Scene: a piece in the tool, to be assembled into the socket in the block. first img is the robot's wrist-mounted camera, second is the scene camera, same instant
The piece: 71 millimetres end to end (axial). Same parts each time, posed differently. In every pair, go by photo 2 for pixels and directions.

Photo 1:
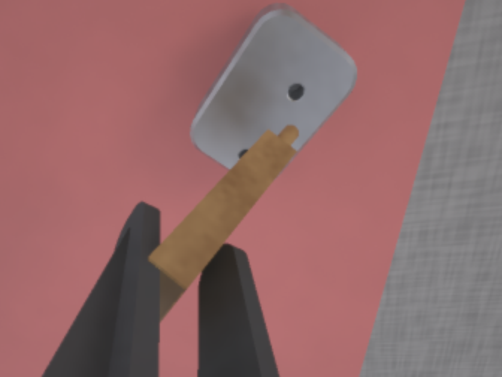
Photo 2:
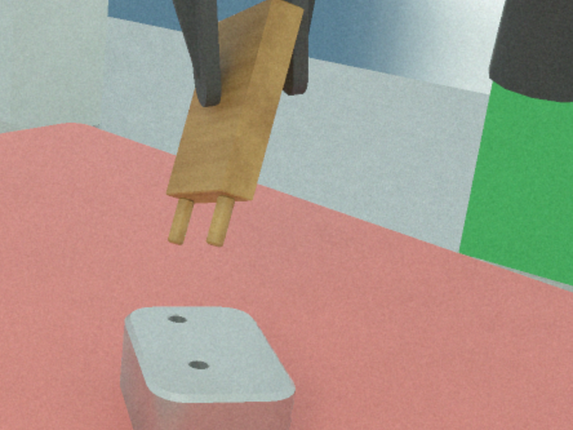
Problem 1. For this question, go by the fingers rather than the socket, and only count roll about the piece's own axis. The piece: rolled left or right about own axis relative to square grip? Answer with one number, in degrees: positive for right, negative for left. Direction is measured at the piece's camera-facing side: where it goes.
13
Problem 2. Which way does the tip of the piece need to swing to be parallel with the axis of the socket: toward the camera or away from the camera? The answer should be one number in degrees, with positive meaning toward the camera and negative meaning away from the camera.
-26
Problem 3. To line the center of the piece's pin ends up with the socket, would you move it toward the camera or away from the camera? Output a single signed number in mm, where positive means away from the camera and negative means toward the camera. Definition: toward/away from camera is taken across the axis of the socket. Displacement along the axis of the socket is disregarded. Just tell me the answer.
-2.5
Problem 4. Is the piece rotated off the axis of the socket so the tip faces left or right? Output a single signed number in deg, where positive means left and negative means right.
9
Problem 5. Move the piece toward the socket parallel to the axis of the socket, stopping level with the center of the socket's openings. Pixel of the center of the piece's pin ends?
[184, 335]

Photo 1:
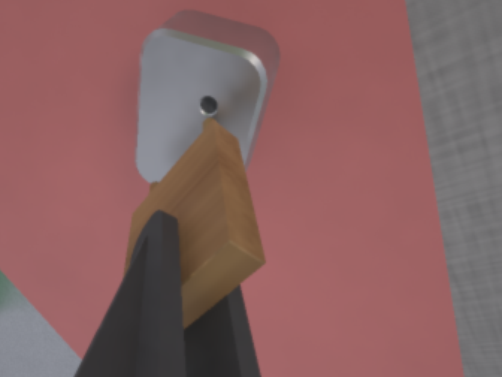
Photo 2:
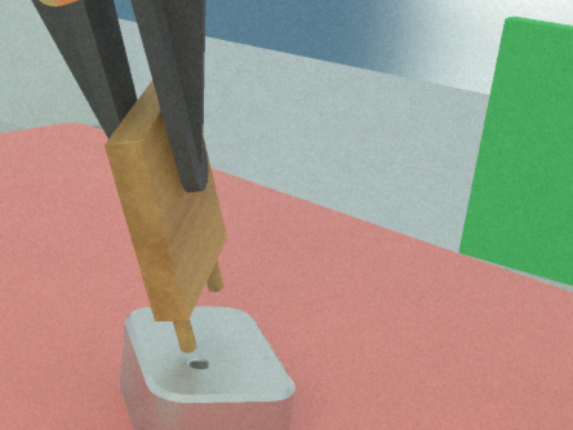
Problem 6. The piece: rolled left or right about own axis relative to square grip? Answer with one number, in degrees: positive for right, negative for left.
-7
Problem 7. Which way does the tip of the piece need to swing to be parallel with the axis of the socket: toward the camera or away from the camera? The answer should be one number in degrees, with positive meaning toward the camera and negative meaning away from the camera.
11
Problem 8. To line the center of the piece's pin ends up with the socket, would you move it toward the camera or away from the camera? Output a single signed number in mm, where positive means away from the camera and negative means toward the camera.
-3.9
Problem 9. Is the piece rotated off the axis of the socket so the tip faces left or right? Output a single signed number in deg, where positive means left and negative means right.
-17
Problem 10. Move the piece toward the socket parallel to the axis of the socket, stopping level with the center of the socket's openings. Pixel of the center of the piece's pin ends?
[201, 335]
